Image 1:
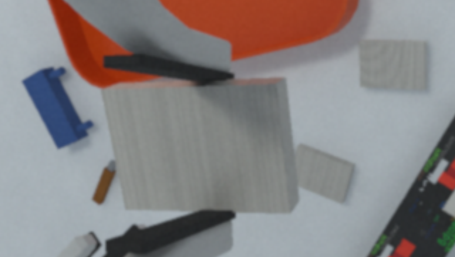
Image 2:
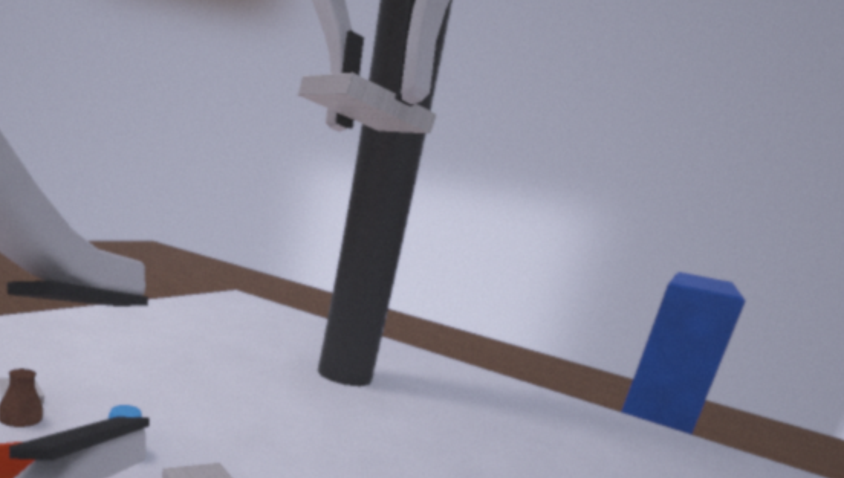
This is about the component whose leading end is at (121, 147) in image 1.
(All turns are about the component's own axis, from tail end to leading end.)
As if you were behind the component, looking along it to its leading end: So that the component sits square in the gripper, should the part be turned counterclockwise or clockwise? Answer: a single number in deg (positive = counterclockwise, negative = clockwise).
-16

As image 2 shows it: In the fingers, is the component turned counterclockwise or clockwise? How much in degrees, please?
Clockwise, 16°
